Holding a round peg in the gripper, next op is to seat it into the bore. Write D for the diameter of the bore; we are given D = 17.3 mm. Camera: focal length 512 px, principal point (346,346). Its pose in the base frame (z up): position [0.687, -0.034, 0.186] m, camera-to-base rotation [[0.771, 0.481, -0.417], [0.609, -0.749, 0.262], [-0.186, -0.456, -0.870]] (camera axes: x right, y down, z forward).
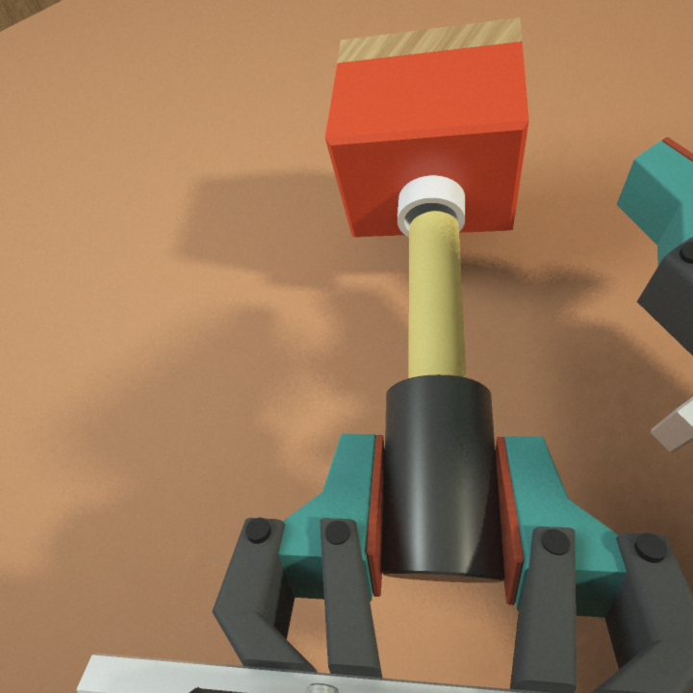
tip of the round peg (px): (433,222)
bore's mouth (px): (430,221)
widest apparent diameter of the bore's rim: 54 px
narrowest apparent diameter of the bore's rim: 35 px
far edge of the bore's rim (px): (430,238)
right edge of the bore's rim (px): (457,221)
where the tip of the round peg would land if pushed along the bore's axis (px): (434,183)
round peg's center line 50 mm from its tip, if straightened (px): (428,386)
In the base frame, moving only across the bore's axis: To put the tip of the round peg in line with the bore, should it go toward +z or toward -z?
-z
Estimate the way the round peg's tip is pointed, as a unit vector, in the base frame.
[-0.57, 0.82, 0.00]
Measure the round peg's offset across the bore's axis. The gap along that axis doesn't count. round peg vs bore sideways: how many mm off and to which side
1 mm, right
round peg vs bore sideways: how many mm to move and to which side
1 mm, left
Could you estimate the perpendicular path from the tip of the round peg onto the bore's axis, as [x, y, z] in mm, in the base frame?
[-1.6, -1.0, -16.6]
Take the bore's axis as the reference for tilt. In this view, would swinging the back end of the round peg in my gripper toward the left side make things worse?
No
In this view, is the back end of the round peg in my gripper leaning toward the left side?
No
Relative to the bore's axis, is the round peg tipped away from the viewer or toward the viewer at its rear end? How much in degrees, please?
0 degrees
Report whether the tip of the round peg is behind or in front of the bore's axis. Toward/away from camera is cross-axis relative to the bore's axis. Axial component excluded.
in front
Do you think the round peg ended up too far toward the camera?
Yes
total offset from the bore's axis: 17 mm
